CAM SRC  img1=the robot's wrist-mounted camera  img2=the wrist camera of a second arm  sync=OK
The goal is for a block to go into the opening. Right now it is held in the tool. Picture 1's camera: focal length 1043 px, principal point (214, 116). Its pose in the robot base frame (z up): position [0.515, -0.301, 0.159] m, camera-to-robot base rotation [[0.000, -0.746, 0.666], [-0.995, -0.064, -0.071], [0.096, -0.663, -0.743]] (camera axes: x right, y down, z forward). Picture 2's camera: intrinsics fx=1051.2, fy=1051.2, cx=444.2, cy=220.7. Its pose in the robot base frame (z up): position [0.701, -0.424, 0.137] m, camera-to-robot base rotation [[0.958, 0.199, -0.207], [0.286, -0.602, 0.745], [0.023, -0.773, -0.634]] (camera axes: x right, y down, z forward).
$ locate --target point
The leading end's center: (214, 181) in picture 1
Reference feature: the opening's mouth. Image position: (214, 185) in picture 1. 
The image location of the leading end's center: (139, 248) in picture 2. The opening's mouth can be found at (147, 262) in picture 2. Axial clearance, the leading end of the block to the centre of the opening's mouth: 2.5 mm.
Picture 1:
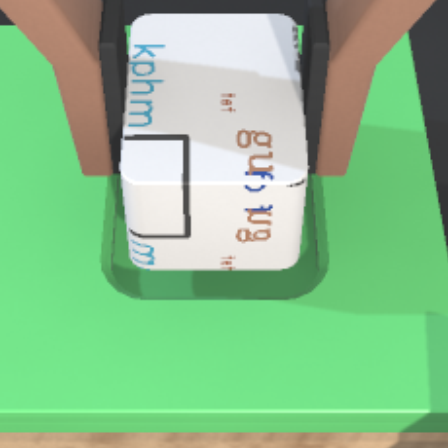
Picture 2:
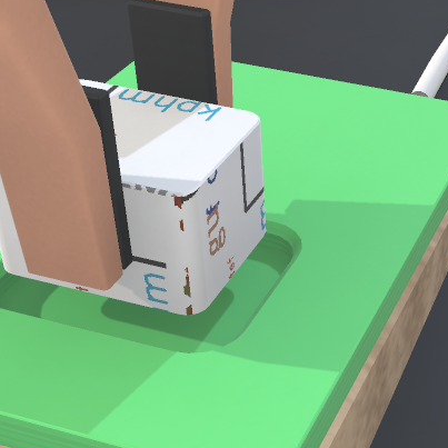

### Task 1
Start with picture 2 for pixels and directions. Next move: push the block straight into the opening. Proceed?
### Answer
Yes. It's lined up and straight, so guide it straight in.
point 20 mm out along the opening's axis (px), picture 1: (214, 104)
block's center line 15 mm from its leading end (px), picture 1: (214, 120)
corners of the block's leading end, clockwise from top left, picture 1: (139, 103), (289, 103), (300, 270), (128, 270)
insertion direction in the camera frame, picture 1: [0.00, 0.67, 0.75]
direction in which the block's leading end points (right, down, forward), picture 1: [0.00, 0.67, 0.75]
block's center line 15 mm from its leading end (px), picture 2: (128, 168)
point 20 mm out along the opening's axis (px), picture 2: (133, 156)
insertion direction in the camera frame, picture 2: [-0.05, 0.83, 0.56]
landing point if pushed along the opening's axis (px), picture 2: (141, 260)
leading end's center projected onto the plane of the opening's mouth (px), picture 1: (214, 190)
